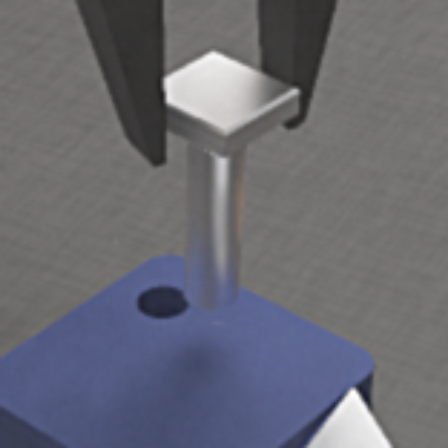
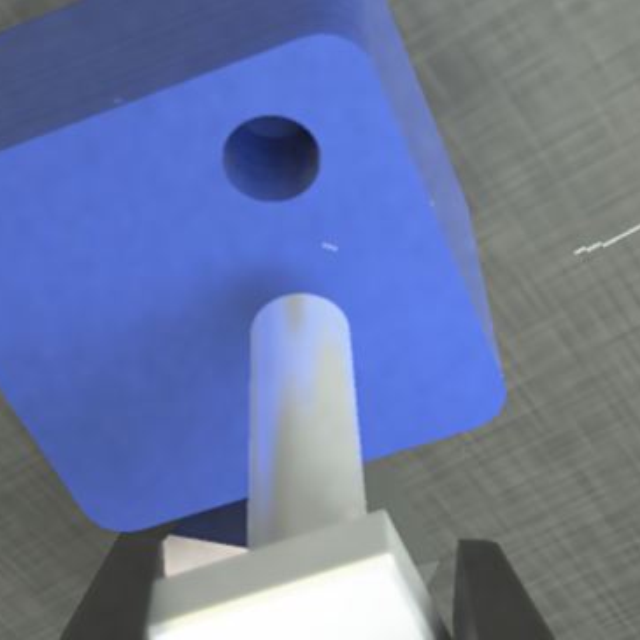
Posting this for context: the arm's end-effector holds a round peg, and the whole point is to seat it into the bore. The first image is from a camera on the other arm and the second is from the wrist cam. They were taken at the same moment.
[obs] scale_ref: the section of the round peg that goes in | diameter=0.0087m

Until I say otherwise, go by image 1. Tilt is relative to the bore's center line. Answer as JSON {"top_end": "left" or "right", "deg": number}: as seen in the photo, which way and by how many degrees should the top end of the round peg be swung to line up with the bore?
{"top_end": "left", "deg": 2}
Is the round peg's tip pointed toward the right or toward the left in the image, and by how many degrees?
Toward the left, 2°
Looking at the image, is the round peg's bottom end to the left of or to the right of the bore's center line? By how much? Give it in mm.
7.7 mm right
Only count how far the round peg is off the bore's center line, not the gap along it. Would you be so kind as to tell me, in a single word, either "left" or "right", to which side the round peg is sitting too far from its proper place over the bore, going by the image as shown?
right
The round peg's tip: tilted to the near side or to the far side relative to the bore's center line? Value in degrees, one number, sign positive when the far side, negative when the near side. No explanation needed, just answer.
0
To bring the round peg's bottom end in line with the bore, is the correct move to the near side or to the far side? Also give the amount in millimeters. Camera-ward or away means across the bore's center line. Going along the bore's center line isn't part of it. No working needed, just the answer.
10.1 mm to the far side
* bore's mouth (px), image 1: x=163, y=302
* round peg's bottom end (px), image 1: x=211, y=292
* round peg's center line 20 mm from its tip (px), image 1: x=215, y=185
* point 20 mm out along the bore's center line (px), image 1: x=160, y=201
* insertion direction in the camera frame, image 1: [0.02, 0.79, 0.61]
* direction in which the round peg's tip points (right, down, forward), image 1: [-0.01, 0.79, 0.61]
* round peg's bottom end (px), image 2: x=300, y=333
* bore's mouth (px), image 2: x=271, y=159
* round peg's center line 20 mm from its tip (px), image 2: x=306, y=495
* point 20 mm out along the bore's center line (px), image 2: x=264, y=285
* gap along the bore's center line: 9.4 mm
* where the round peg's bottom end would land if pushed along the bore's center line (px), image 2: x=300, y=274
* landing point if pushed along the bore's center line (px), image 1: x=211, y=339
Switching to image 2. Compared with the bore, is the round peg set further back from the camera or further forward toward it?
Further back
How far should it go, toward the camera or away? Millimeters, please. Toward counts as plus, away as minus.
+12.3 mm
